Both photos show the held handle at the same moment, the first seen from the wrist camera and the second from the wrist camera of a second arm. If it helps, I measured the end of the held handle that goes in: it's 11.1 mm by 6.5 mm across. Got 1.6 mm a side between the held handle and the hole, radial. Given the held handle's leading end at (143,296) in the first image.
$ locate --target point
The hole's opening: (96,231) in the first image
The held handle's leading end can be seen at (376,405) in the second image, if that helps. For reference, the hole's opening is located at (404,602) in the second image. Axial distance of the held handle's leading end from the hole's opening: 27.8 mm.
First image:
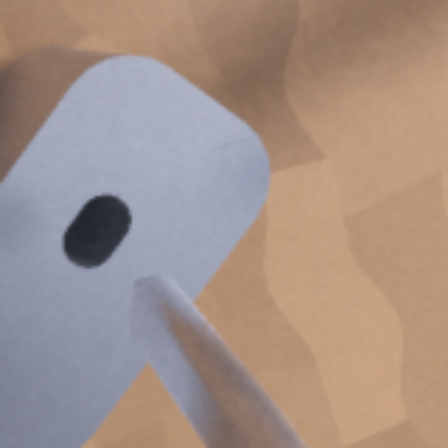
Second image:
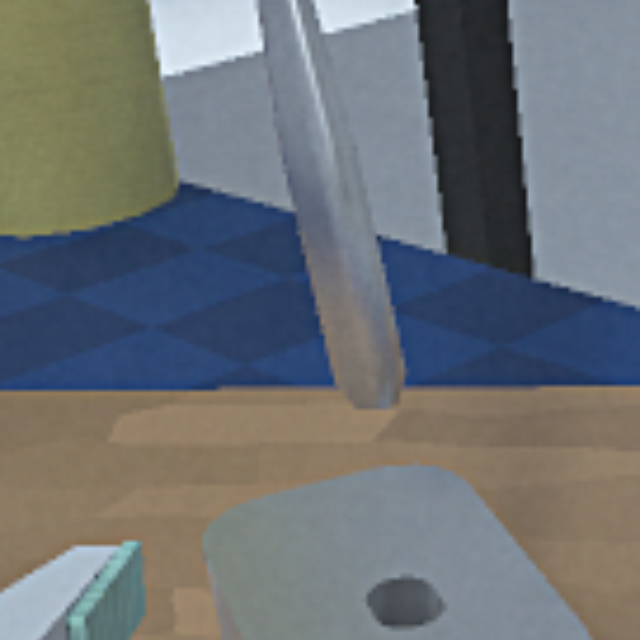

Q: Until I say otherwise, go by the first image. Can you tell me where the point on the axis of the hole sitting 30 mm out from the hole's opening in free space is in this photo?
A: (177,279)
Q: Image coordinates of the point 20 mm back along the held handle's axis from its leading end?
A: (197,368)
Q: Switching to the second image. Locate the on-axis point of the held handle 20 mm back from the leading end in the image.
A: (343,259)
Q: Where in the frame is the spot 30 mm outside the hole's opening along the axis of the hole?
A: (374,405)
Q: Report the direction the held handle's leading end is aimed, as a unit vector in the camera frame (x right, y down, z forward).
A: [0.19, 0.94, 0.30]
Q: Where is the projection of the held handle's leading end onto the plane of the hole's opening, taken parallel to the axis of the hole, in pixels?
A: (403,583)
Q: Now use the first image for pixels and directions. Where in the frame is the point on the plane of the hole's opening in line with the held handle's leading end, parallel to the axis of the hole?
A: (74,249)
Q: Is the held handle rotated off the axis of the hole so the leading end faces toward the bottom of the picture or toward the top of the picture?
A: up
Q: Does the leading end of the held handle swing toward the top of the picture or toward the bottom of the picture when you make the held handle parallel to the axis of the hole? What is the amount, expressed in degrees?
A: down, 10 deg
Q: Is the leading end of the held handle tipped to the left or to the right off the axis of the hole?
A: right
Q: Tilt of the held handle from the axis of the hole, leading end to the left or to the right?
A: right
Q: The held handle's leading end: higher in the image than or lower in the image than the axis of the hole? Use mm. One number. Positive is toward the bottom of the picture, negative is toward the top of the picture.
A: 3.3
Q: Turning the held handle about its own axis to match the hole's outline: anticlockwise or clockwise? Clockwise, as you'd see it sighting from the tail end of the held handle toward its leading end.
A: clockwise
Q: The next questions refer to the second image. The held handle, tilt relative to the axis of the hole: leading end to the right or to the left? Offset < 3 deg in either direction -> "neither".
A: right
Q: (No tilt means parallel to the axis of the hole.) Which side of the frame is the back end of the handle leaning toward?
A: Left
